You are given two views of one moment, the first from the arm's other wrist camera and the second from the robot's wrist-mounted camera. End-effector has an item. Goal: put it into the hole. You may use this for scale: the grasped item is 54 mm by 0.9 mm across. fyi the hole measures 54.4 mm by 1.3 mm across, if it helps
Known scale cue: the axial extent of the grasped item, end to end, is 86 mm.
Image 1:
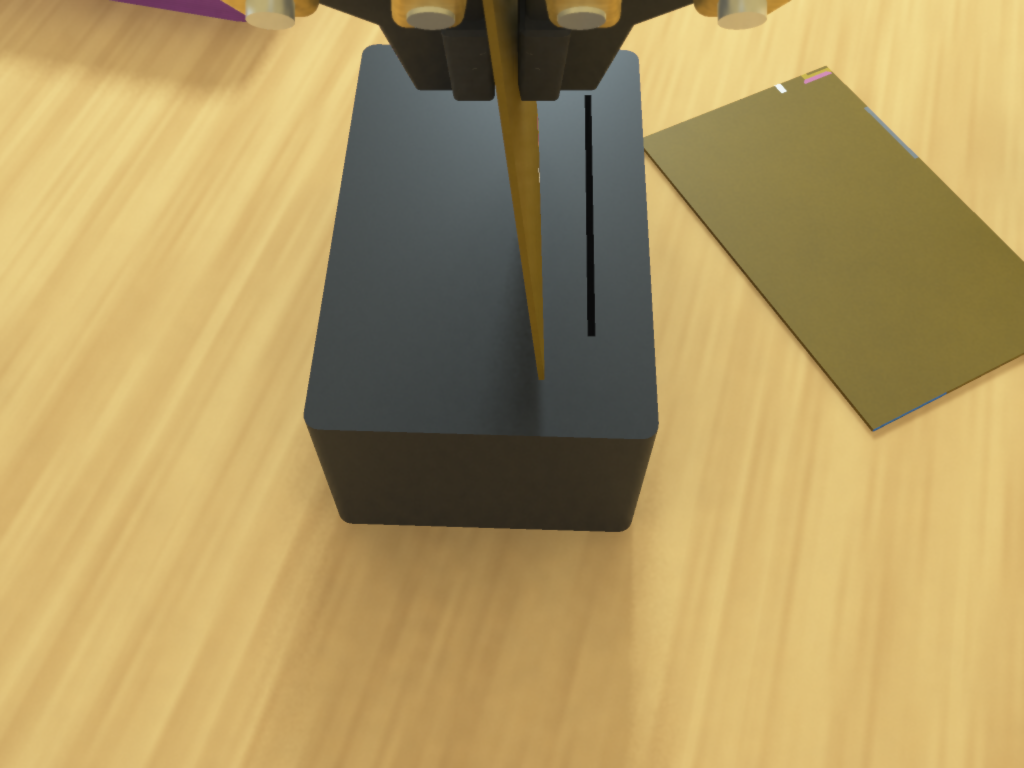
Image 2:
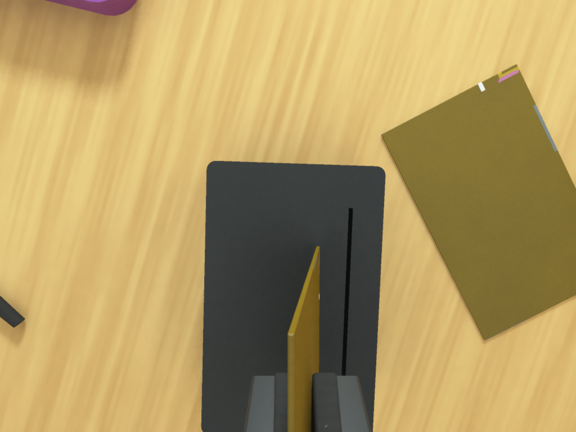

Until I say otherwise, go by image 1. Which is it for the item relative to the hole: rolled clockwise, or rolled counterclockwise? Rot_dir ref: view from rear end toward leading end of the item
counterclockwise
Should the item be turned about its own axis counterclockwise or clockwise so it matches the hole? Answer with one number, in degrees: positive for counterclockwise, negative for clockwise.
-1.9
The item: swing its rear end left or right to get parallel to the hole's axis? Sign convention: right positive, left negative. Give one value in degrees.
6.0
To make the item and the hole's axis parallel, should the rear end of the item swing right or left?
right
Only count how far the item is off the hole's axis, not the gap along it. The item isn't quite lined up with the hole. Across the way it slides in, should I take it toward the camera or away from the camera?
away
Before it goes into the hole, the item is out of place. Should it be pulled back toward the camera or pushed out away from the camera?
Pushed out
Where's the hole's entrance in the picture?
(589,205)
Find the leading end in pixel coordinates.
(538,239)
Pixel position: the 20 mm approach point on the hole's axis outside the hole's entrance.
(599,119)
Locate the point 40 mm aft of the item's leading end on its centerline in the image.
(514,39)
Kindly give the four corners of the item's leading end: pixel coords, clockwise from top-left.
(533,127), (538,127), (544,372), (538,372)
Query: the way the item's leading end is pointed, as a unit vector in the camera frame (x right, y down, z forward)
[0.10, 0.52, 0.85]
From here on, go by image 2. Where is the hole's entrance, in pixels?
(347,296)
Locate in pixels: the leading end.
(317,335)
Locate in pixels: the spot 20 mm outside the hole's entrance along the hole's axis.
(355,314)
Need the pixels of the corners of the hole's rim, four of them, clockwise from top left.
(348,211), (352,211), (345,380), (341,380)
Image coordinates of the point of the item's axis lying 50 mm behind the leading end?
(306,408)
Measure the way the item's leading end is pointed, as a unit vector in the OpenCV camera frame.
[0.10, -0.08, 0.99]
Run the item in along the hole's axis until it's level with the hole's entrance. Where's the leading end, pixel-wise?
(316,331)
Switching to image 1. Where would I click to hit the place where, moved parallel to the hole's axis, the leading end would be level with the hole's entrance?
(537,255)
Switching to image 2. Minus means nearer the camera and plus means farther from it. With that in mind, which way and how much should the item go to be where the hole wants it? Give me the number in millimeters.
-7.5 mm
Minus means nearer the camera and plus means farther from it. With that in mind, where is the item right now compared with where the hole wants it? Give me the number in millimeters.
+7.5 mm
